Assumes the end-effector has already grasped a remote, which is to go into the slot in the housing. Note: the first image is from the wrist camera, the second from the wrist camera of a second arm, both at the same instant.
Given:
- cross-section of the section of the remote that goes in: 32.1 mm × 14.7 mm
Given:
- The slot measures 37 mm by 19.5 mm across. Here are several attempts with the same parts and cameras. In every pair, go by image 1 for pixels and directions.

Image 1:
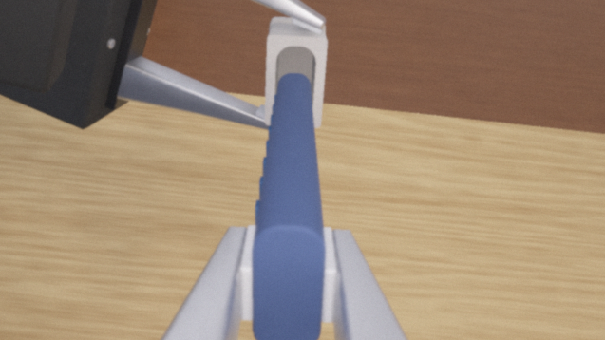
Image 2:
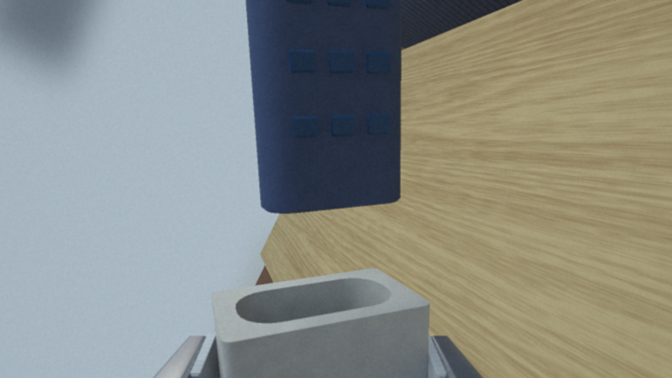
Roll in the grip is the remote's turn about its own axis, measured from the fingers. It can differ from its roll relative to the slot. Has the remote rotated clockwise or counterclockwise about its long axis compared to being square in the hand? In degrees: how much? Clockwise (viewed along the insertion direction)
0 degrees

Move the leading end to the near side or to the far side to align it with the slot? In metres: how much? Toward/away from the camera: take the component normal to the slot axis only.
near side, 0.0051 m

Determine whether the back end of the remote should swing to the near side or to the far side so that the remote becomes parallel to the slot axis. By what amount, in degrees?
0 degrees

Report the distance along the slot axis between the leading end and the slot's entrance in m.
0.0221 m

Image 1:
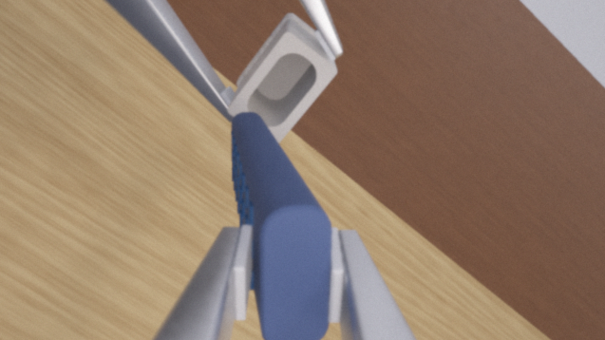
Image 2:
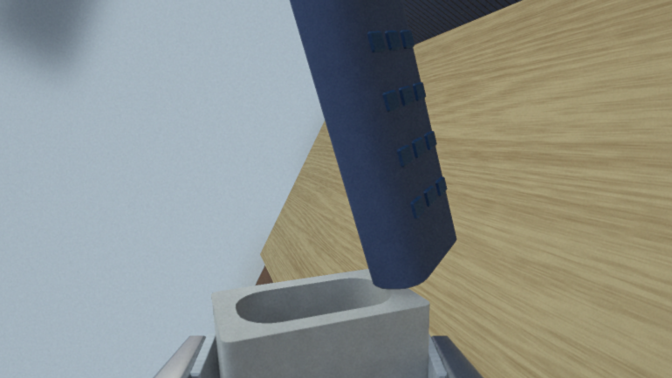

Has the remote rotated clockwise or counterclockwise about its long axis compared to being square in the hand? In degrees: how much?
counterclockwise, 1 degree

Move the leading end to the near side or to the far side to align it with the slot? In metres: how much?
near side, 0.0279 m

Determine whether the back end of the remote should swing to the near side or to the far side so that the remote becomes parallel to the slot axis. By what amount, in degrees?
far side, 12 degrees

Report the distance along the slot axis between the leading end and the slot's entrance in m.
0.0043 m

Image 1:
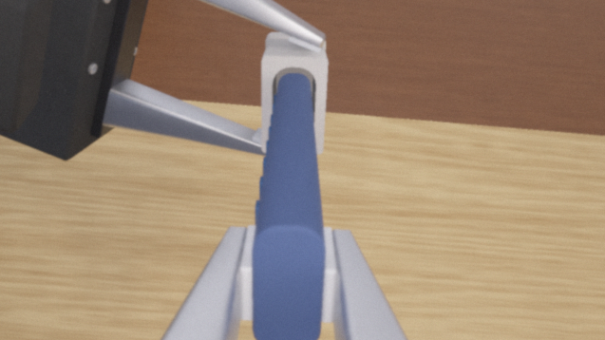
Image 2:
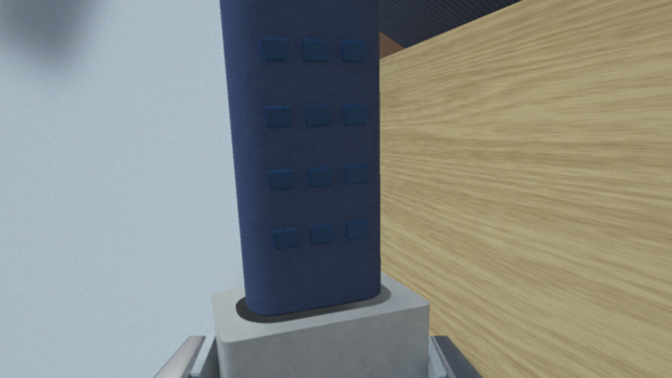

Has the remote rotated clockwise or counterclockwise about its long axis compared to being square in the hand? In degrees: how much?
0 degrees

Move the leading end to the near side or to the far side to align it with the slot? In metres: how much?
0.0000 m

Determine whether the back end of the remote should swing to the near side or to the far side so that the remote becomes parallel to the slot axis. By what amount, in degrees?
0 degrees

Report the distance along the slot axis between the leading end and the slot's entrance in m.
0.0002 m

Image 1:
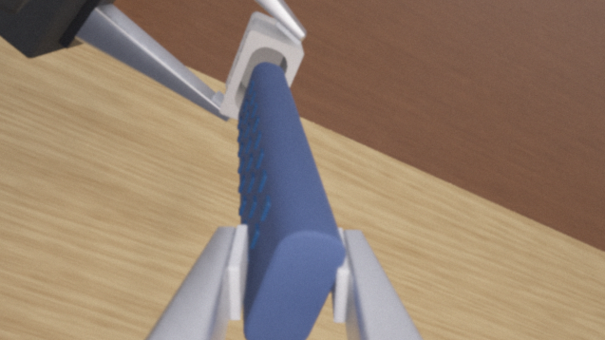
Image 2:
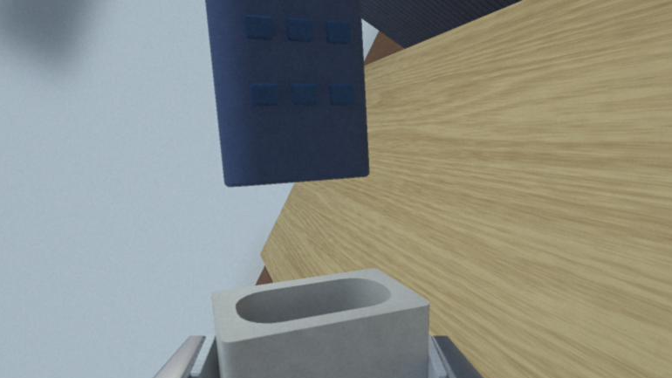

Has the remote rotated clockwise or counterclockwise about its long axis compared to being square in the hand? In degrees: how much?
clockwise, 18 degrees

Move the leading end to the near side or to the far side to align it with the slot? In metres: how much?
far side, 0.0022 m

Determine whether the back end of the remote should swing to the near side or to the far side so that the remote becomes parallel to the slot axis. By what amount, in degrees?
near side, 1 degree

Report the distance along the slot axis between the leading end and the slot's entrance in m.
0.0278 m

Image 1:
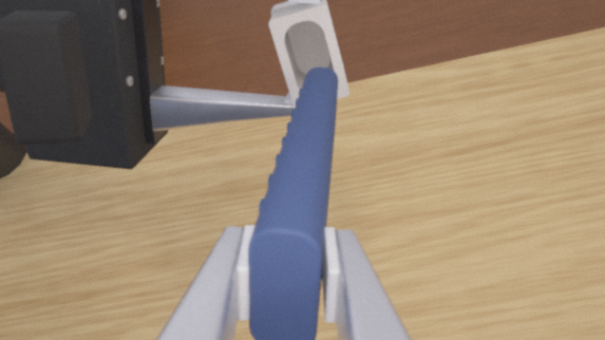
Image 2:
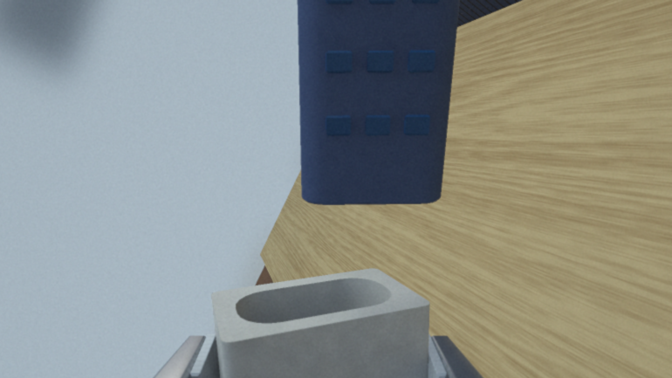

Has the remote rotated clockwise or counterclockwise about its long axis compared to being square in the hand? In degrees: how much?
0 degrees

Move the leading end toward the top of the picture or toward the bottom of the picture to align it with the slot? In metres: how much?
up, 0.0141 m

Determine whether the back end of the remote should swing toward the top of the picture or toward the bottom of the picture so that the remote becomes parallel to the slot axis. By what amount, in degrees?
up, 2 degrees

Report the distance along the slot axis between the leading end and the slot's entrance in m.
0.0229 m
